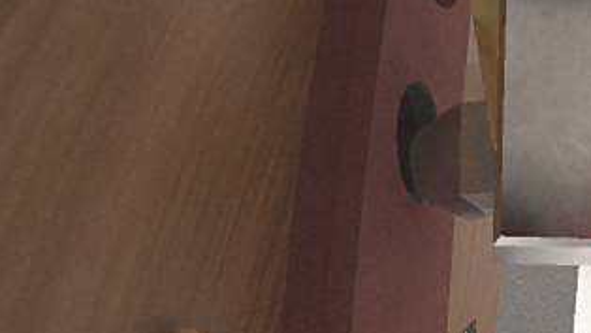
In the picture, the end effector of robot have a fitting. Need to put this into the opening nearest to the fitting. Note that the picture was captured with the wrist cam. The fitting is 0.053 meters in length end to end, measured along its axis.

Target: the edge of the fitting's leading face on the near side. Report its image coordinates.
(410, 167)
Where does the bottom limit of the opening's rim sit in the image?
(421, 199)
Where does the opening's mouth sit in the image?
(420, 140)
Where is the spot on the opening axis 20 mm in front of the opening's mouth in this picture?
(489, 138)
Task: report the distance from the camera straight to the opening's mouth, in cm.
19.8 cm
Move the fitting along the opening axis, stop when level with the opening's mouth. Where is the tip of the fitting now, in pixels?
(414, 166)
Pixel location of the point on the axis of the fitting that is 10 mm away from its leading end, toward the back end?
(459, 162)
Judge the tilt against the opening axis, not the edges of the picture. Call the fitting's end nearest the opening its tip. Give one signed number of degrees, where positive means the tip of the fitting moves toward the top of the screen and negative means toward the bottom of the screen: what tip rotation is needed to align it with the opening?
5
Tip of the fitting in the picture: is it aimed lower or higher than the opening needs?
lower
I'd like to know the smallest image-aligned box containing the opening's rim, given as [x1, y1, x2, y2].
[398, 82, 439, 198]
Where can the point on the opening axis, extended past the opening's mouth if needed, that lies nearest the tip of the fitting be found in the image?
(430, 140)
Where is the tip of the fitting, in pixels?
(425, 166)
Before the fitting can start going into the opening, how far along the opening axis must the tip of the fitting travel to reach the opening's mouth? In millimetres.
3.1 mm
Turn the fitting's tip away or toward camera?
toward
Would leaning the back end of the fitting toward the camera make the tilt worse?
Yes
